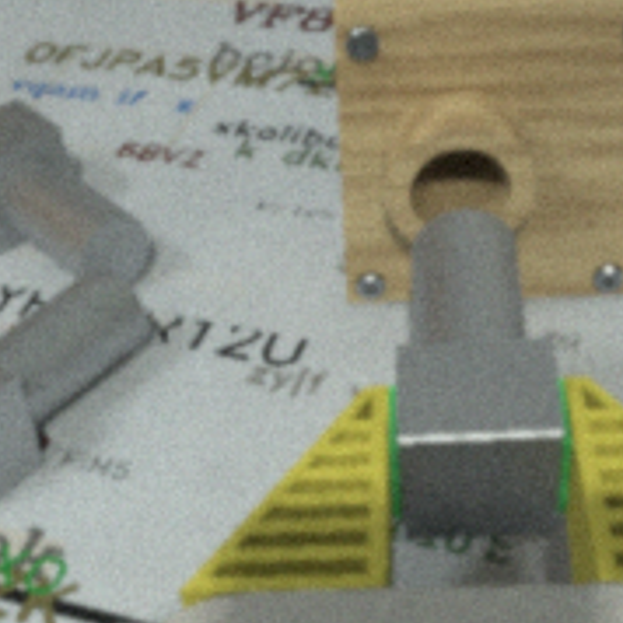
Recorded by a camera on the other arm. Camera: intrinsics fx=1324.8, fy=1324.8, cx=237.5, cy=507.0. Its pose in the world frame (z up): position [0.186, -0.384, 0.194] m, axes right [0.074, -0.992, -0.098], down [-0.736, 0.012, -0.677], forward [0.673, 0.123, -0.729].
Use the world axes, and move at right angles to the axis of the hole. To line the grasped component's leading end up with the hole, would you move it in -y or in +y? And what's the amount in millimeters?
-y, 0.4 mm
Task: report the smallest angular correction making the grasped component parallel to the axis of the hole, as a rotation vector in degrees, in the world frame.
[0, 3, 0]
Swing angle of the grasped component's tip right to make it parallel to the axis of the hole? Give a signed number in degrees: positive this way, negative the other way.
0
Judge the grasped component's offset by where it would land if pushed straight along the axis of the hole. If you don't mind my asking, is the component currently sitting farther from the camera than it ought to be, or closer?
closer
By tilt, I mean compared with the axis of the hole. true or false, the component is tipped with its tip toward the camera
true
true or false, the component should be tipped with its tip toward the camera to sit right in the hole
false
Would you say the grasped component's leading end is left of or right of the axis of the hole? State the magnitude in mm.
left, 0.1 mm
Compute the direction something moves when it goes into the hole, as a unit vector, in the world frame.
[1.00, 0.00, 0.00]
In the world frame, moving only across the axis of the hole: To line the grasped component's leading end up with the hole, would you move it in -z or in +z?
-z
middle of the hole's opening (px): [459, 192]
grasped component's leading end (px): [463, 251]
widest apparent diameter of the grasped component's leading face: 106 px
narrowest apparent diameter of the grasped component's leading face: 81 px
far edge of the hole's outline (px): [462, 233]
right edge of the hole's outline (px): [510, 187]
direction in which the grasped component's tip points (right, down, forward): [0.06, -0.77, 0.63]
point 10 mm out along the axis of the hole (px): [461, 221]
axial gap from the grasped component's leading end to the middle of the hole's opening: 25.6 mm
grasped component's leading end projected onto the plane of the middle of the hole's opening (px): [458, 172]
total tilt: 3°
